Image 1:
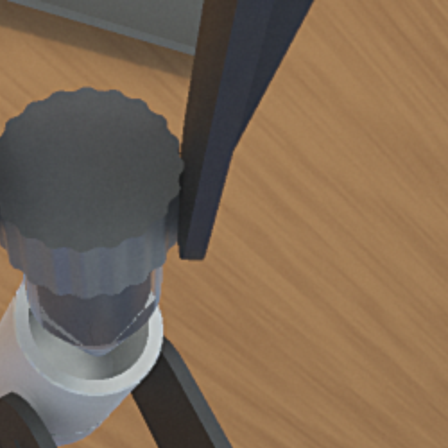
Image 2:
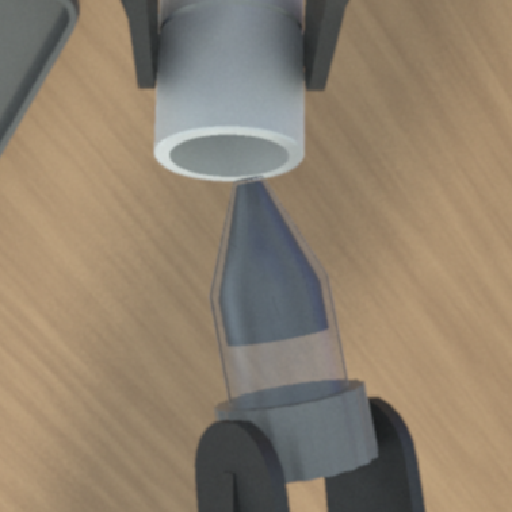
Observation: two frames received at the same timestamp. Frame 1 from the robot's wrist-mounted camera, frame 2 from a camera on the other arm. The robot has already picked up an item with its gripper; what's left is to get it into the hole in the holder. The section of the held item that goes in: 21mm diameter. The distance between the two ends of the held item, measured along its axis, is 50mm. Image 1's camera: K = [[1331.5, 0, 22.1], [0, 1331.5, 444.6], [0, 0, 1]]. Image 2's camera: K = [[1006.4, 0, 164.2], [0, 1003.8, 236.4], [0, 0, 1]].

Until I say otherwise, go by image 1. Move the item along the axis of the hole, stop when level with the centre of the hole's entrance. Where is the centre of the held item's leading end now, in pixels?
(88, 354)

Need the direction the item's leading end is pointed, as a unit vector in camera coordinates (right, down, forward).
[0.09, 0.39, 0.92]

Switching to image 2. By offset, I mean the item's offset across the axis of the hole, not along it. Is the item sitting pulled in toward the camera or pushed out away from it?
Pulled in toward the camera, 5 mm.

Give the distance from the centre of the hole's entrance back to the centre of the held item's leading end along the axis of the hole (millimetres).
6

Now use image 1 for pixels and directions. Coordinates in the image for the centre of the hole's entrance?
(89, 321)

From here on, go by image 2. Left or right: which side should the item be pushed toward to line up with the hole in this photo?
left

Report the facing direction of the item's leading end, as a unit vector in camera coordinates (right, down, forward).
[-0.18, -0.98, 0.03]

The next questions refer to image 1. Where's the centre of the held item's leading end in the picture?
(97, 342)

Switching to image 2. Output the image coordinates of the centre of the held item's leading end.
(248, 178)

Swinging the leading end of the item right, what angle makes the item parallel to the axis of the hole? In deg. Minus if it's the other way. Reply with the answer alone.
11

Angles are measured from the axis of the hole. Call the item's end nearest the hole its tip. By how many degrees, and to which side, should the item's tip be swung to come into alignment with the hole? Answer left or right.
11 degrees, right

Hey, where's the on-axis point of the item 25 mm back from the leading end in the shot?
(274, 320)

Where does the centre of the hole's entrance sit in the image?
(228, 156)

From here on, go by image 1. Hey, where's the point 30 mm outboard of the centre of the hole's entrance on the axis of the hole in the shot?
(141, 248)

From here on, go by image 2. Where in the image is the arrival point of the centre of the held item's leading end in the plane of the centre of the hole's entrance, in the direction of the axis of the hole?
(248, 146)

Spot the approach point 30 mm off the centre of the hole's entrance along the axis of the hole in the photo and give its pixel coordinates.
(226, 319)

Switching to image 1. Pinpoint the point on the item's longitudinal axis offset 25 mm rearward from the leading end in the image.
(92, 265)

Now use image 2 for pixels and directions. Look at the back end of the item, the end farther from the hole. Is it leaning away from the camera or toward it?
Away

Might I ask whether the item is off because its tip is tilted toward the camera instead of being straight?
Yes

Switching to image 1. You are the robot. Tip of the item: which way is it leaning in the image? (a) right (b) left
a
